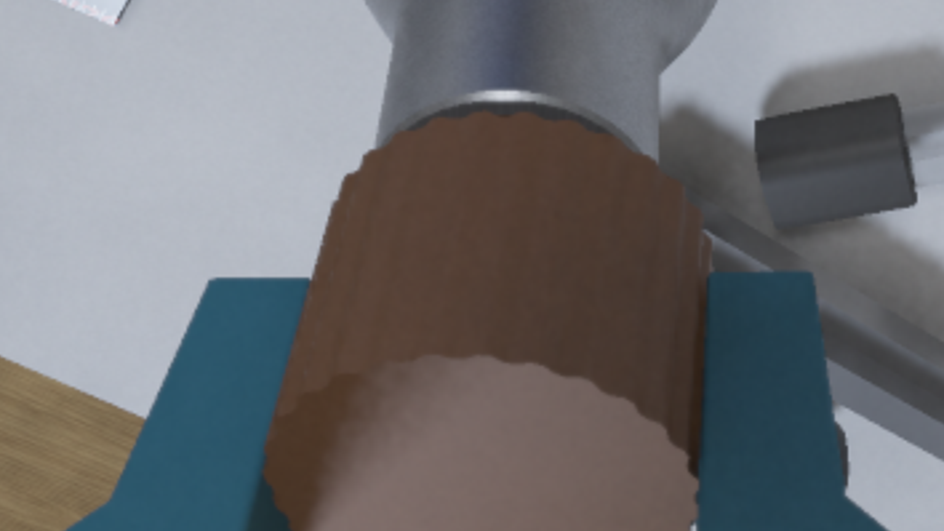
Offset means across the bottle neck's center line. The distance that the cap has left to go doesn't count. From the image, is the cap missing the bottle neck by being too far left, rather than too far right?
No
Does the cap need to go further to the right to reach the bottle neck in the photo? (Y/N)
N
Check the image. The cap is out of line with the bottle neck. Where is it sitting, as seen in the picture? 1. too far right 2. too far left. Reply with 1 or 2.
1
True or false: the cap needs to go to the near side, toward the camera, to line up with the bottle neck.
False
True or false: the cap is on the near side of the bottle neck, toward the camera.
True
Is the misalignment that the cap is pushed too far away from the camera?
No
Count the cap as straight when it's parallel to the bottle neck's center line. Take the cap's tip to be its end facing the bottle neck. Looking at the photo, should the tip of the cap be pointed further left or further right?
It should be pointed further left.
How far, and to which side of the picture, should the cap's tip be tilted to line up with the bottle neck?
3° to the left
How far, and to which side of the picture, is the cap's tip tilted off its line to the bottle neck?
3° to the right
